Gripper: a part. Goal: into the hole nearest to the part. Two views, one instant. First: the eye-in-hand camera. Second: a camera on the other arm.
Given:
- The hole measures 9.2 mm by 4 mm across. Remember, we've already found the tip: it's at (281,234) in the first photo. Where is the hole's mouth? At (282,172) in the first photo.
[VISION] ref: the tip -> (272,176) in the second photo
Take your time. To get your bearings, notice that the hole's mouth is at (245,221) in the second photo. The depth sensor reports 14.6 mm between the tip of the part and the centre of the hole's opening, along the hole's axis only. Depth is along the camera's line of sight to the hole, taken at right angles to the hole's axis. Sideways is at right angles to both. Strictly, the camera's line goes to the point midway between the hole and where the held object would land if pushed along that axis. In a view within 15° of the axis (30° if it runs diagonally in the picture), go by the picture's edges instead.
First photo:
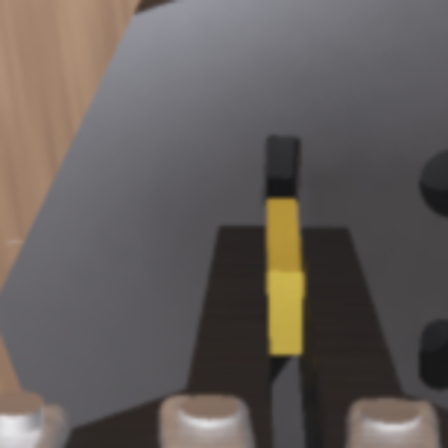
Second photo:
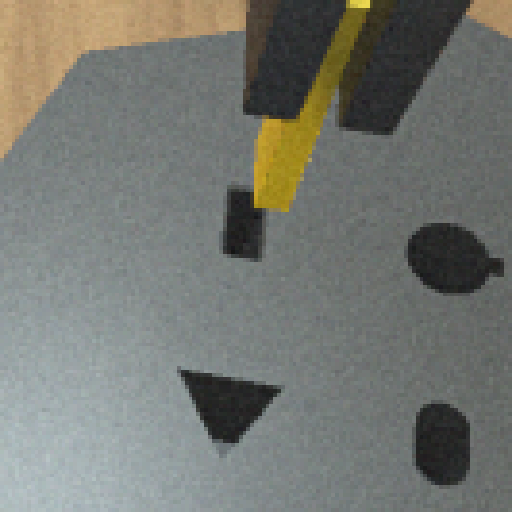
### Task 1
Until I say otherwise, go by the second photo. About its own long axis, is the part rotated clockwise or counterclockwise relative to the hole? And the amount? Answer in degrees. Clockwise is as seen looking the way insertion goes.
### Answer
3 degrees counterclockwise

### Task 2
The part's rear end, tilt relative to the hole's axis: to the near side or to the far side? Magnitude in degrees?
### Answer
2 degrees to the far side

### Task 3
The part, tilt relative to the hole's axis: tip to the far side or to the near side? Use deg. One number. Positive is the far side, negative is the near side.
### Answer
-2

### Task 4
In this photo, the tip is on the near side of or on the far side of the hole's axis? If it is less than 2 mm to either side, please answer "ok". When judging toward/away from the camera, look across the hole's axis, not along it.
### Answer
near side

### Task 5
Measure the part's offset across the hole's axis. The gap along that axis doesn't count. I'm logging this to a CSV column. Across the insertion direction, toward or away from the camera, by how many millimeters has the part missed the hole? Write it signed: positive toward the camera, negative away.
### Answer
3.9

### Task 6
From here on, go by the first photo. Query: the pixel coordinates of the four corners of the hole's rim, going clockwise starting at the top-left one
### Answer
(269,138), (299,140), (294,206), (265,204)

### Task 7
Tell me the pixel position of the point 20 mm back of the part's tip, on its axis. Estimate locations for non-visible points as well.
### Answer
(283,281)

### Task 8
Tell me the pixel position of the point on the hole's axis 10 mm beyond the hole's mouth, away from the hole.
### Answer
(283,193)

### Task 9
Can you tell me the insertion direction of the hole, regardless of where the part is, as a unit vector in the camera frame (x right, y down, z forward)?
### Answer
[0.03, -0.16, 0.99]

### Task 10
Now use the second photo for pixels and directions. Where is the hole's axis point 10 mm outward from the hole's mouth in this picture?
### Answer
(265,170)

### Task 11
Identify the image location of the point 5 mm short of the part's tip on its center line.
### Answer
(283,146)

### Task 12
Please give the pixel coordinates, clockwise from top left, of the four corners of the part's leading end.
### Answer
(255,141), (289,145), (288,211), (253,207)

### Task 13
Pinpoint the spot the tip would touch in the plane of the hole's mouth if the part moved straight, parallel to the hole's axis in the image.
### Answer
(241,250)

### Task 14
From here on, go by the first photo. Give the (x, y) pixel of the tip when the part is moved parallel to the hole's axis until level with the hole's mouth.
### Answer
(279,201)
